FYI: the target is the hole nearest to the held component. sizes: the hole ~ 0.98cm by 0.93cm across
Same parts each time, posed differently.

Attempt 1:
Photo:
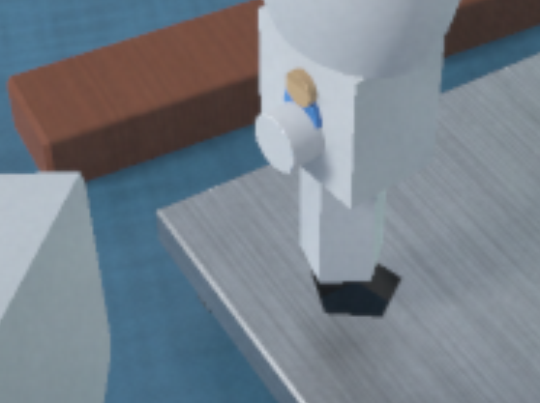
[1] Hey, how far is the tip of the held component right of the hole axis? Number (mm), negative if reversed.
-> -1.5
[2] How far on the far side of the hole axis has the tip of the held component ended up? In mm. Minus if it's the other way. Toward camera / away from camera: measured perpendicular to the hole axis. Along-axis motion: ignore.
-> -2.2
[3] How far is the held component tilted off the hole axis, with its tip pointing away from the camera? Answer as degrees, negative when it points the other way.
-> 0
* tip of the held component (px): (342, 257)
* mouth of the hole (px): (355, 285)
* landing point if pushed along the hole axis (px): (341, 301)
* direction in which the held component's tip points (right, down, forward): [0.02, 0.72, 0.70]

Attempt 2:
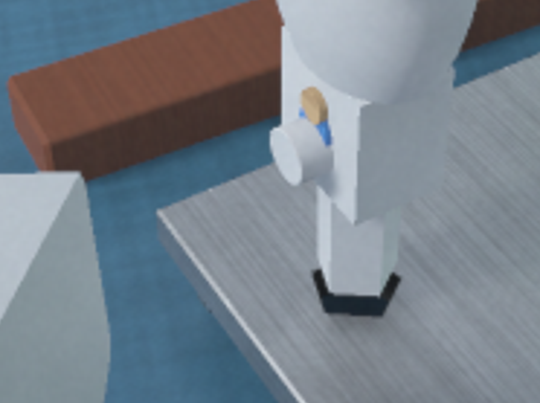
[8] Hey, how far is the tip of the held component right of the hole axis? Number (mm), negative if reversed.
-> 0.0
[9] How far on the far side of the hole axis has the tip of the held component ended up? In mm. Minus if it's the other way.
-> 0.0
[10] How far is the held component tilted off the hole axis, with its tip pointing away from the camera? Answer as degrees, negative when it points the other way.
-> 0
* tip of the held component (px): (356, 270)
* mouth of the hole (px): (355, 285)
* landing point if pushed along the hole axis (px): (355, 285)
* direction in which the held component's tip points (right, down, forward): [0.02, 0.72, 0.70]

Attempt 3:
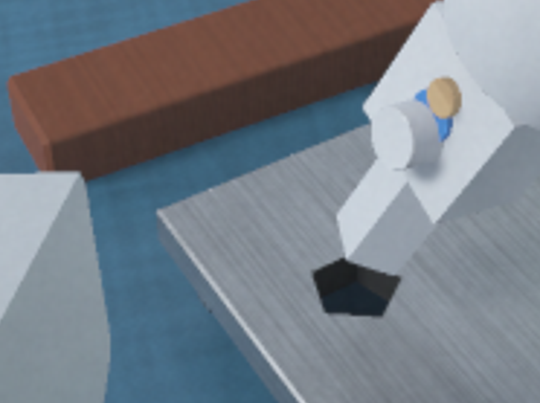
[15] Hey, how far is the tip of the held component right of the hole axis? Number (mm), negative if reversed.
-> 1.5
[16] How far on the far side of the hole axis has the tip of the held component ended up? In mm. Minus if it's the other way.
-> -2.5
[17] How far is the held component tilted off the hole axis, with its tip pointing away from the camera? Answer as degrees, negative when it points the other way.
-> 8
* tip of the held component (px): (372, 240)
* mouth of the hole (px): (355, 285)
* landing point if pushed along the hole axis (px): (368, 304)
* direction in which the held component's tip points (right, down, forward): [-0.34, 0.56, 0.76]

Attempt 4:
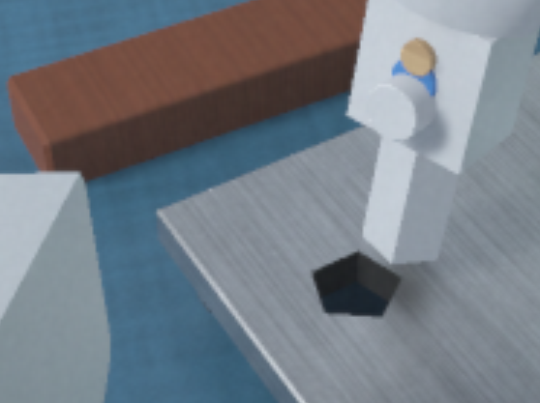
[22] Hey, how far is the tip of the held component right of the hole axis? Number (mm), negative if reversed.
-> 4.7
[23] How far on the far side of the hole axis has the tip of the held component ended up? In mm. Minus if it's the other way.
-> 3.6
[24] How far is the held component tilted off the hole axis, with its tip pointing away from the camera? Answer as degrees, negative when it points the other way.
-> -8
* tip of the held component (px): (402, 241)
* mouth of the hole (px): (355, 285)
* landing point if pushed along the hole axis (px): (400, 264)
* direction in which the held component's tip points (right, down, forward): [-0.11, 0.79, 0.60]

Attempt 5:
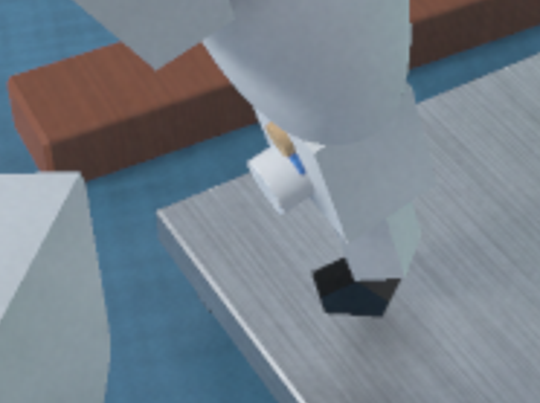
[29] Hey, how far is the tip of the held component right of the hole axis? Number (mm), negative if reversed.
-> 2.5
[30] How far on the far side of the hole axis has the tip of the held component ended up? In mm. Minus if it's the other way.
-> -0.3
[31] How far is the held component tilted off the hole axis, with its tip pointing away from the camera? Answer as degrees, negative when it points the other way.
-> 13
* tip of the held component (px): (381, 250)
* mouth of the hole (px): (355, 285)
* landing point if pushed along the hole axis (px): (379, 289)
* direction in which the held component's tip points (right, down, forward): [0.25, 0.55, 0.80]

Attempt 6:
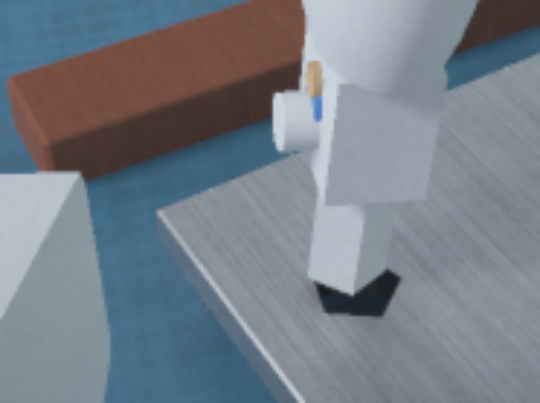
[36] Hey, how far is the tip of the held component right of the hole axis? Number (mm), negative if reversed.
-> -1.4
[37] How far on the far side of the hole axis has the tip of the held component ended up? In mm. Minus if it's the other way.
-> 1.2
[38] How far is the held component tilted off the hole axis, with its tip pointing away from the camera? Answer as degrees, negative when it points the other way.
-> -3
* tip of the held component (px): (343, 266)
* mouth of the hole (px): (355, 285)
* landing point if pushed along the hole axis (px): (343, 277)
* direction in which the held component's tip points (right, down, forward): [-0.06, 0.75, 0.66]

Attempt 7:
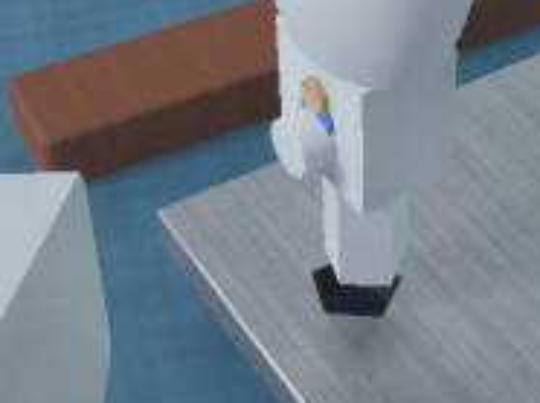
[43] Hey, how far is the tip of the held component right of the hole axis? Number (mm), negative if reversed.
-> 0.9
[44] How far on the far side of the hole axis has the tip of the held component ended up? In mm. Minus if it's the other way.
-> -1.4
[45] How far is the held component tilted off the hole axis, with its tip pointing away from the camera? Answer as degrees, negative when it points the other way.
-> 1
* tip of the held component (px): (365, 259)
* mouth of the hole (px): (355, 285)
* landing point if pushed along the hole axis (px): (363, 295)
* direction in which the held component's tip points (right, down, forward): [0.06, 0.71, 0.71]

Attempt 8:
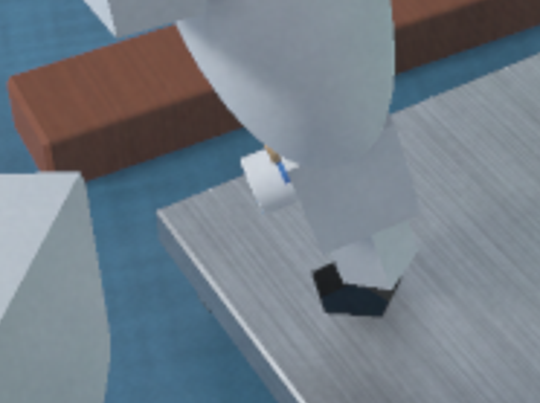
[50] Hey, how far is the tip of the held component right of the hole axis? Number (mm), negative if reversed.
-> 2.1
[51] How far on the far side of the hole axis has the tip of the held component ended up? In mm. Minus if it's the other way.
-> 0.8
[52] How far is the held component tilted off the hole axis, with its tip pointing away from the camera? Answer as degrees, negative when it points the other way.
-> 14
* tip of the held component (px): (376, 258)
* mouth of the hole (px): (355, 285)
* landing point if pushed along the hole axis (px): (375, 281)
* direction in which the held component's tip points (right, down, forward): [0.25, 0.53, 0.81]
